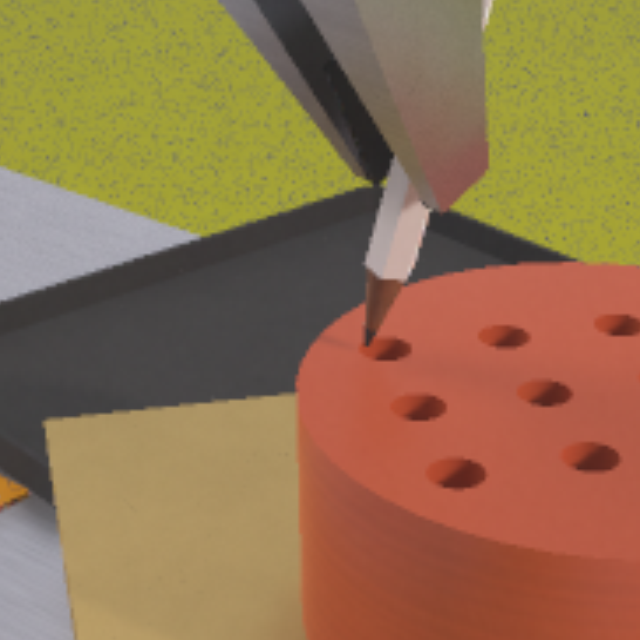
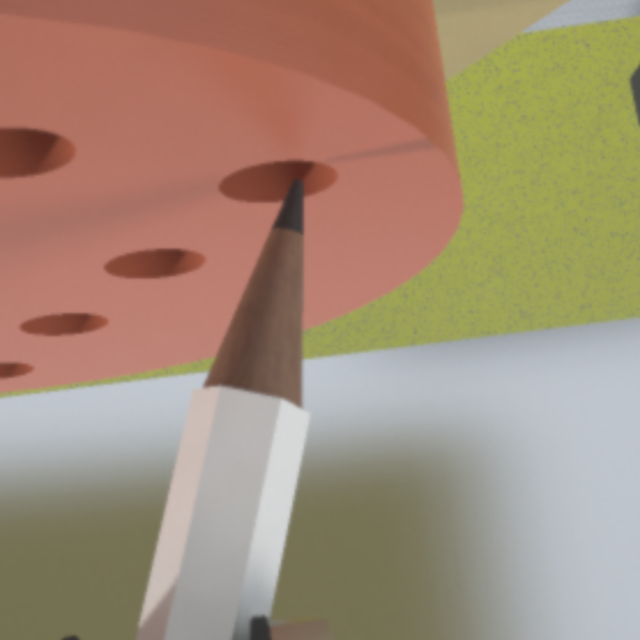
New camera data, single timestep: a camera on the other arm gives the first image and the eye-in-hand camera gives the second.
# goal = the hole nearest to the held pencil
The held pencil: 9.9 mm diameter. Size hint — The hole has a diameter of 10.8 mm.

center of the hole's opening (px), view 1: (385, 348)
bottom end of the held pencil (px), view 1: (366, 345)
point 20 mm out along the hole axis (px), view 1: (386, 254)
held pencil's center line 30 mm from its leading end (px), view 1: (402, 219)
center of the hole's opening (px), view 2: (278, 182)
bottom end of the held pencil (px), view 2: (298, 181)
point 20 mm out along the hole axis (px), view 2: (303, 402)
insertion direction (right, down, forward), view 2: [-0.10, -0.95, 0.28]
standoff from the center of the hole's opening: 1.5 mm
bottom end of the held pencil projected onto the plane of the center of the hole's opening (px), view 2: (296, 165)
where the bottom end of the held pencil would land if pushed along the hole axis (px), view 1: (366, 352)

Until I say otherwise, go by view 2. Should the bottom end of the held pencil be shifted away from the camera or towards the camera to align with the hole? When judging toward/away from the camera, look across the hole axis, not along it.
away

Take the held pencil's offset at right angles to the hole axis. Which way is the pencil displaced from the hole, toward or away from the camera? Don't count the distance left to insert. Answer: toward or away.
toward

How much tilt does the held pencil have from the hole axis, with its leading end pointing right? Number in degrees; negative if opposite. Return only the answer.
17.7

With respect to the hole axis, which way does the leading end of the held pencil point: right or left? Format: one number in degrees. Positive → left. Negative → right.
-17.7

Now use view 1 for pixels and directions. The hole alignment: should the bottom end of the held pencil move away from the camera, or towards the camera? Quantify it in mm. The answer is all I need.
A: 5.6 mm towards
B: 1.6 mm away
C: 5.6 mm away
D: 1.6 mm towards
B

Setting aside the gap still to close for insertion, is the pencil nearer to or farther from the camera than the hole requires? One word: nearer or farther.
nearer
